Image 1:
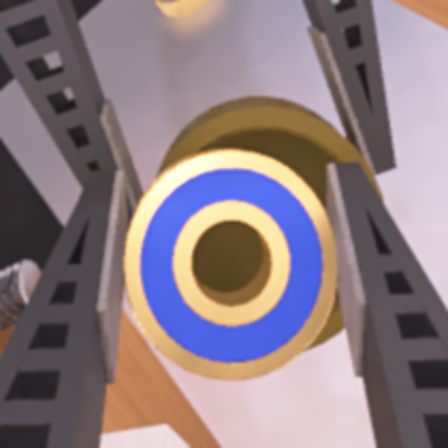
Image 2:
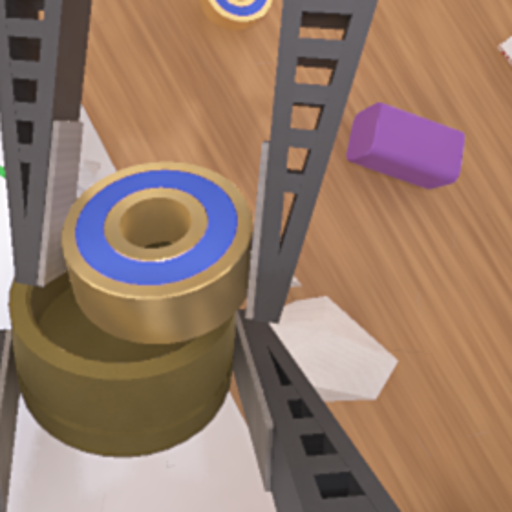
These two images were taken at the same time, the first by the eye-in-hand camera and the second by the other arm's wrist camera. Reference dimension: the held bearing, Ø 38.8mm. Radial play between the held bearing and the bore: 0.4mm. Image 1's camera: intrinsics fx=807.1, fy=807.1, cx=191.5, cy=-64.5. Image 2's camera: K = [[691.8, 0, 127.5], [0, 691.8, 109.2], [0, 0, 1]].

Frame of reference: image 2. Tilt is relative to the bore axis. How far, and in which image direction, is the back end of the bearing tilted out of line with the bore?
6° to the left

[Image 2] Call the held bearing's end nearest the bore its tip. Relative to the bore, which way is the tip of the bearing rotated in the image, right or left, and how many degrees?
Right, 6 degrees

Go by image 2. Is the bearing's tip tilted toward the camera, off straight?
No.

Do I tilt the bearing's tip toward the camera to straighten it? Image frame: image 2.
Yes.

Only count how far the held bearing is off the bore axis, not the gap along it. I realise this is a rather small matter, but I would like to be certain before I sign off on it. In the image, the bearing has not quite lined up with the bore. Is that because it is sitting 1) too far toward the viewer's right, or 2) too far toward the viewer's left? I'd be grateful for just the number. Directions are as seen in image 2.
1

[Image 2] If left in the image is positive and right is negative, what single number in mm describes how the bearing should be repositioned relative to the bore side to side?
+8.6 mm

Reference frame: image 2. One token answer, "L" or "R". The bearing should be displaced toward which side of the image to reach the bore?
L
